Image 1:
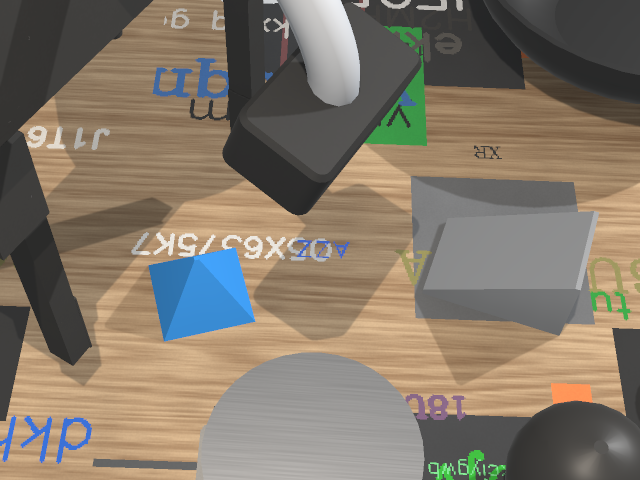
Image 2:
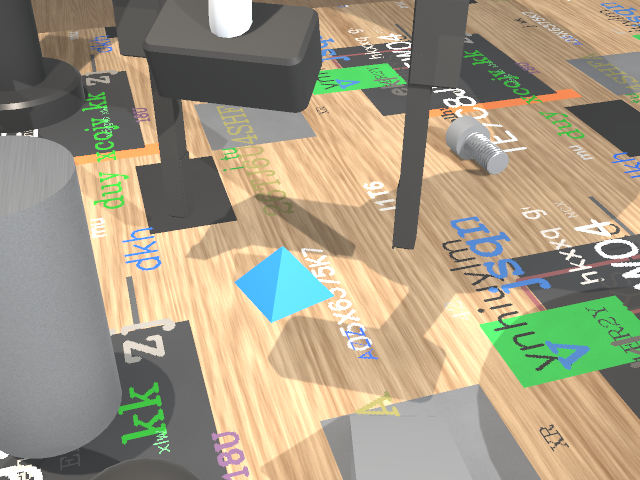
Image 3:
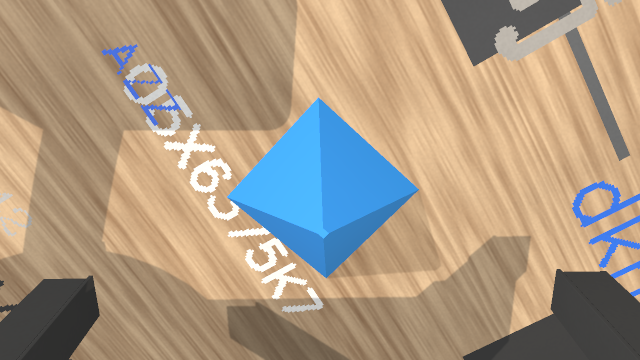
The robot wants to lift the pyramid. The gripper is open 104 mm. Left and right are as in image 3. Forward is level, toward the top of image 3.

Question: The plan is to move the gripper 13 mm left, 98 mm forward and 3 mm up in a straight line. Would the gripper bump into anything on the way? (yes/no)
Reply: yes
